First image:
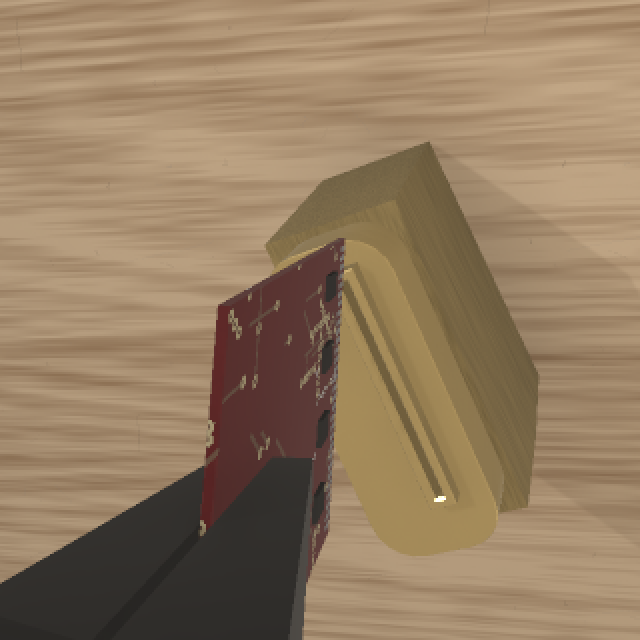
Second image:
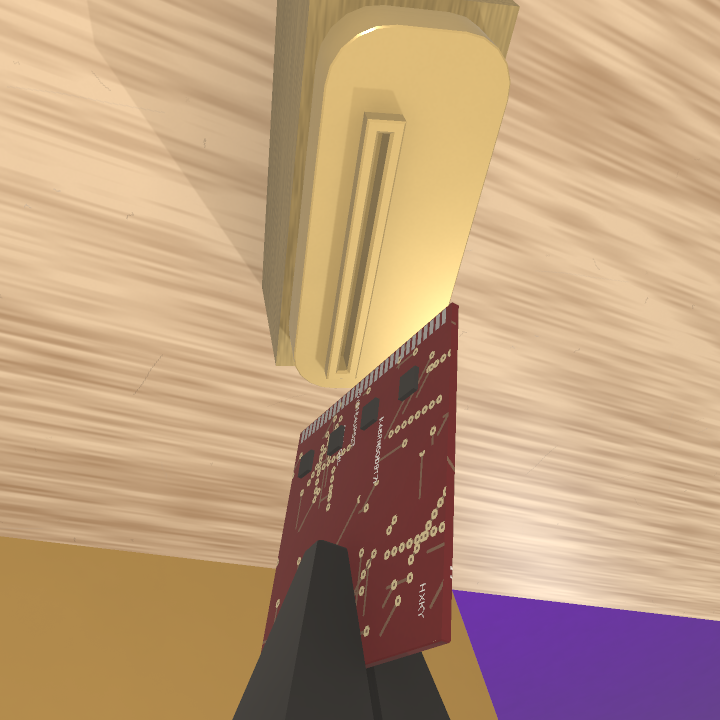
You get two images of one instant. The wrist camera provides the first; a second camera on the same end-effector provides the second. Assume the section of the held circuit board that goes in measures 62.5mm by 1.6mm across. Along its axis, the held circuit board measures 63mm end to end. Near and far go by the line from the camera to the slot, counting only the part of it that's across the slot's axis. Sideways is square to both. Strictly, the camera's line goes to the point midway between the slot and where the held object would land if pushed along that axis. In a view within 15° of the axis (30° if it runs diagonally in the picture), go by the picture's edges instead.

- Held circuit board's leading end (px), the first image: (334, 380)
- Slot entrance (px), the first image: (391, 393)
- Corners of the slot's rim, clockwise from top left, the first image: (339, 285), (347, 283), (442, 496), (434, 498)
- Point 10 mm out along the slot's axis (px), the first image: (378, 421)
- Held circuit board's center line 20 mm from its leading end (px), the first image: (307, 419)
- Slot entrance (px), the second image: (361, 268)
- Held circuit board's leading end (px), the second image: (368, 377)
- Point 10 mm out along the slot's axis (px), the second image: (369, 295)
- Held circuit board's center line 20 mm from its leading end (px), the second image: (359, 455)
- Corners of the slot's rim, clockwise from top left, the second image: (379, 136), (390, 137), (347, 370), (338, 370)
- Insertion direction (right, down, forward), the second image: [-0.18, -0.67, 0.72]
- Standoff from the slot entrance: 17 mm
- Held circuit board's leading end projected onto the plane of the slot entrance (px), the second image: (354, 327)
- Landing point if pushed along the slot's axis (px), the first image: (362, 335)
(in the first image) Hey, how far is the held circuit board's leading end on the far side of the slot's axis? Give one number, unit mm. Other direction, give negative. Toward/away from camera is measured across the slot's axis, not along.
-10
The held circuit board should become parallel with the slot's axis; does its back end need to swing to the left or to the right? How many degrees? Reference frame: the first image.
0°
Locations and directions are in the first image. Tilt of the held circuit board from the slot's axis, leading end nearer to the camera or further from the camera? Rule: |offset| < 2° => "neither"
Further
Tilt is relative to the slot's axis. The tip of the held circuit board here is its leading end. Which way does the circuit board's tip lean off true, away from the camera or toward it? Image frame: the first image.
Away
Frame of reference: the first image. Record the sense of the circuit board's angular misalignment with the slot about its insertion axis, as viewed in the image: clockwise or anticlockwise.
clockwise
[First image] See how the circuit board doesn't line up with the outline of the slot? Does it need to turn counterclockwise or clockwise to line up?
counterclockwise
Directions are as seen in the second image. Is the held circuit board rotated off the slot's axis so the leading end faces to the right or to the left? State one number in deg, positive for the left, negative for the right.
-18
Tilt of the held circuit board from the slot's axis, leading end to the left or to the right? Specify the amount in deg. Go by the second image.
18° right
